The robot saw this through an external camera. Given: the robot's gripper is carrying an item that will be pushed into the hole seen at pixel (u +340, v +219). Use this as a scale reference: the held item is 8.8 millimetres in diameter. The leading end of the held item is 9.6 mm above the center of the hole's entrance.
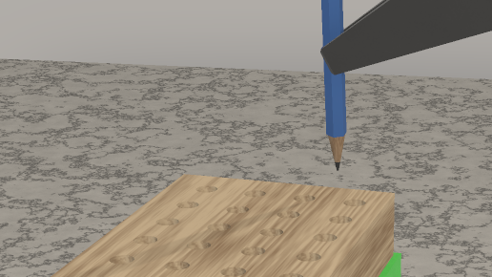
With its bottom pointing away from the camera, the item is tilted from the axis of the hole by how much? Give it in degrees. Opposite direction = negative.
10
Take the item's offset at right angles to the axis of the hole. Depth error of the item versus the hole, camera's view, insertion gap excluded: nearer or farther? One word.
farther
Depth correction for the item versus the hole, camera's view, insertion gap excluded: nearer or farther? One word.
nearer
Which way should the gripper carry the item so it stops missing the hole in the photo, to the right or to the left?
It should carry it to the right.
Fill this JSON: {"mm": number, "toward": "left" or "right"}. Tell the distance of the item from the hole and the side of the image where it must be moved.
{"mm": 1, "toward": "right"}
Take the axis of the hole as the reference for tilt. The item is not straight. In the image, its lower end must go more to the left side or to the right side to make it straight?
left
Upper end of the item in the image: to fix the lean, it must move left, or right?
right
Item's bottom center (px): (337, 170)
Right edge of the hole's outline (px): (351, 219)
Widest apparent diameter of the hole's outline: 23 px
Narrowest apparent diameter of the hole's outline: 8 px
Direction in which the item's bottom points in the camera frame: [0.03, 0.87, 0.50]
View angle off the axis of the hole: 71°
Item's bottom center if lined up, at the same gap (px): (340, 196)
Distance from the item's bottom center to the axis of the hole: 36 mm
